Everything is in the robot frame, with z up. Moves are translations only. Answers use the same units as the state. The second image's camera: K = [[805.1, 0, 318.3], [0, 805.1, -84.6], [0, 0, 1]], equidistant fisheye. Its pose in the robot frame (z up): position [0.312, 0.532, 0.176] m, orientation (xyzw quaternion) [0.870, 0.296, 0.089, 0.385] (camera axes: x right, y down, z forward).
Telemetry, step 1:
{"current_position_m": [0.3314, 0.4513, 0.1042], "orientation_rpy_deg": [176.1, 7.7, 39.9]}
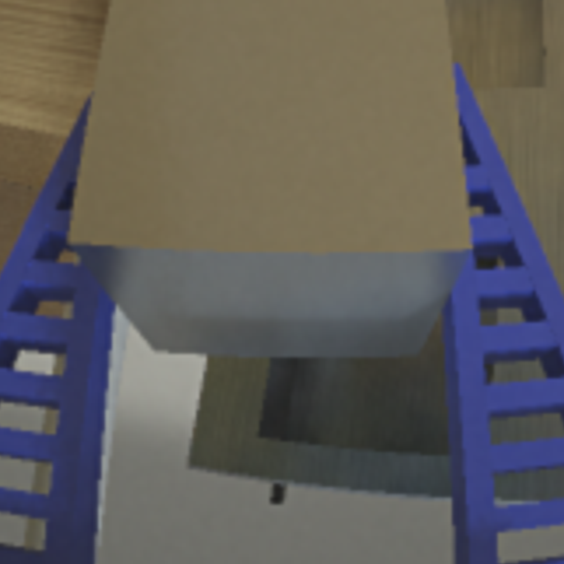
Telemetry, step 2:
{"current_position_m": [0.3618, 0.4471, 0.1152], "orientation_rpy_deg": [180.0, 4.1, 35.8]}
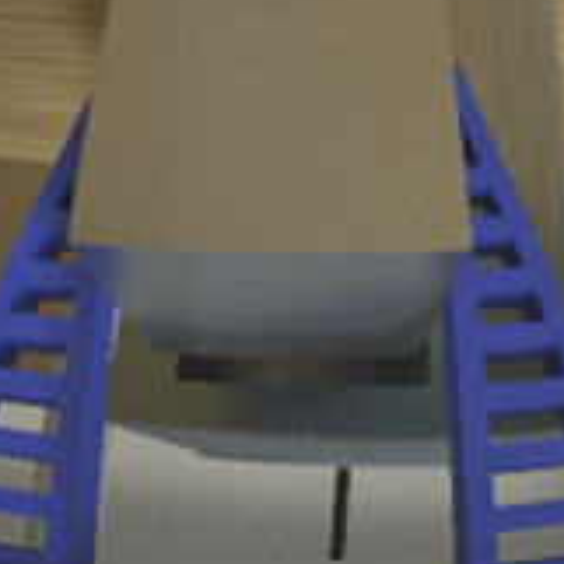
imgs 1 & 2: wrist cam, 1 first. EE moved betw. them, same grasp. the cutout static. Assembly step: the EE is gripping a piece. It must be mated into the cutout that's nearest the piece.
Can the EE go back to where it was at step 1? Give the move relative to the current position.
[-0.0304, 0.0042, -0.0110]

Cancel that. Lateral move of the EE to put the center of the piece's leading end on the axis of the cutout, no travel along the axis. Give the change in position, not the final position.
[0.0000, 0.0000, 0.0014]
